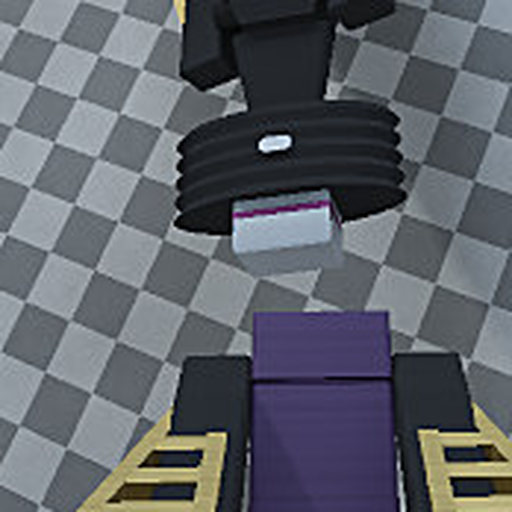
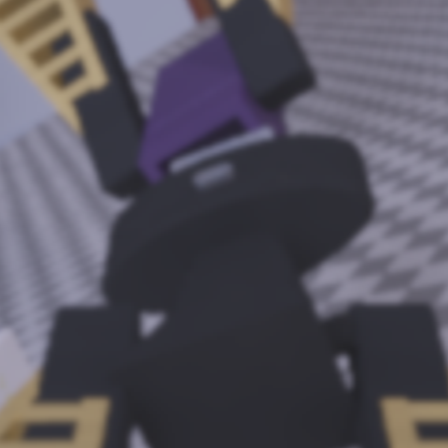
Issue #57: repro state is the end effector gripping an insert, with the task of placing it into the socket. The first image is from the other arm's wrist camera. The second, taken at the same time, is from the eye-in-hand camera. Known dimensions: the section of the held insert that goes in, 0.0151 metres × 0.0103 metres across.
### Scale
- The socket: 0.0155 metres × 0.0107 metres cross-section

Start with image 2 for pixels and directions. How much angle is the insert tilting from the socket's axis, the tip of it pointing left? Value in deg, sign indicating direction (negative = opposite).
+1.3
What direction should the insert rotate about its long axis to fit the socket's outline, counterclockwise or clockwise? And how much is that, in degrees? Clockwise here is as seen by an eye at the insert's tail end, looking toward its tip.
Counterclockwise, 11.7°
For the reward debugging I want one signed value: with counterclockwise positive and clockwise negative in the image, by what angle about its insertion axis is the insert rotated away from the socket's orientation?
-11.7°
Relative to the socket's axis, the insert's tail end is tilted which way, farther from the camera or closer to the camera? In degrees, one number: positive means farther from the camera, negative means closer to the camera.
-0.9
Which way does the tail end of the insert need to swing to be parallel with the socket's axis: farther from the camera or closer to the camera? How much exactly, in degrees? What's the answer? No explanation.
Farther, 0.9°
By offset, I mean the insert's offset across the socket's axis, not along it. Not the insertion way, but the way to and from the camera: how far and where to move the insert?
4.0 mm farther from the camera
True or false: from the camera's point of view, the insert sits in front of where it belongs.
True
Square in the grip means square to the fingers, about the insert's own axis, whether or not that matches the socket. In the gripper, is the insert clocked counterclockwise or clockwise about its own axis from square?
Counterclockwise
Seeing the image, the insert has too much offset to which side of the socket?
The right
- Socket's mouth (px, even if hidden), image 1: [321, 329]
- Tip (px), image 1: [289, 260]
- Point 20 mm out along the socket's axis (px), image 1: [319, 209]
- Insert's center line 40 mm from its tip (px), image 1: [284, 51]
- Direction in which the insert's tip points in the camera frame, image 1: [0.04, 0.86, -0.52]
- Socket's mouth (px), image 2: [214, 166]
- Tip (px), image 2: [233, 173]
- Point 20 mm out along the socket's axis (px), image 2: [211, 227]
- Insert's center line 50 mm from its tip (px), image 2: [240, 368]
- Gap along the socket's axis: 10.6 mm
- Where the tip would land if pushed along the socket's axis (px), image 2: [234, 143]
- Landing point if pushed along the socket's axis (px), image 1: [289, 326]
